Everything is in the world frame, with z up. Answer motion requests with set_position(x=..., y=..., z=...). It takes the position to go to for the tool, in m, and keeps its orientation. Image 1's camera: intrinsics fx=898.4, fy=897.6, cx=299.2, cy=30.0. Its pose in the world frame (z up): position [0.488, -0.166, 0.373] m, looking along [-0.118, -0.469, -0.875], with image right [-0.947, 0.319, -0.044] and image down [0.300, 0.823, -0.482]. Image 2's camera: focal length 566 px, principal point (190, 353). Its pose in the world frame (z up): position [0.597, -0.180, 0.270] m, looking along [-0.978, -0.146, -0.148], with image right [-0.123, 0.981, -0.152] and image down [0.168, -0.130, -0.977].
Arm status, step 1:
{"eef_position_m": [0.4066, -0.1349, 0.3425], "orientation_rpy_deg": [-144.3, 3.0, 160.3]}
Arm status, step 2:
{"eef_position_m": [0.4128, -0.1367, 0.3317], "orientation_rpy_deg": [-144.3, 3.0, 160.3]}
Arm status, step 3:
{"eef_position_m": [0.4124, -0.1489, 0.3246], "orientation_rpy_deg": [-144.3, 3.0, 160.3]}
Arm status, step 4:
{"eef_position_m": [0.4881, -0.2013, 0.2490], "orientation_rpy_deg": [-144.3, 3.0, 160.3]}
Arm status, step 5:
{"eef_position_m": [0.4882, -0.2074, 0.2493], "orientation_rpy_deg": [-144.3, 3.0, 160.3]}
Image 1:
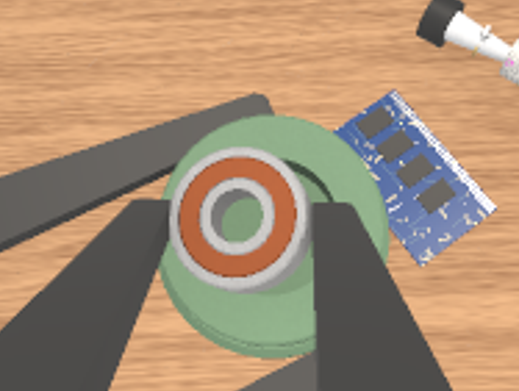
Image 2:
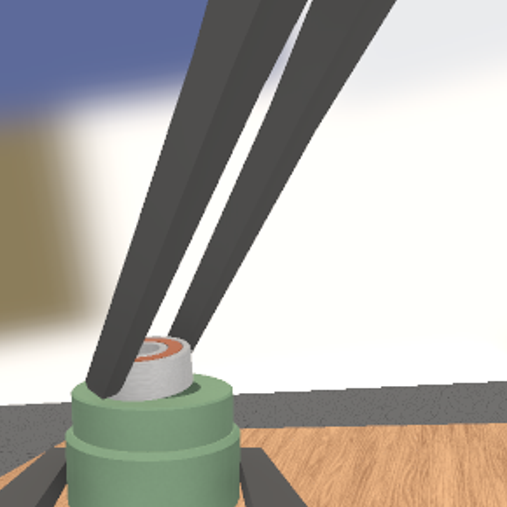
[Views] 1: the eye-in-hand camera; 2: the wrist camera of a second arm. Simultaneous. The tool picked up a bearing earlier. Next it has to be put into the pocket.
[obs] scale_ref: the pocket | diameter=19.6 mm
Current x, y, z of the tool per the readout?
[0.4882, -0.2074, 0.2493]
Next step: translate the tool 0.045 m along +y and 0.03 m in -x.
set_position(x=0.4582, y=-0.1624, z=0.2493)
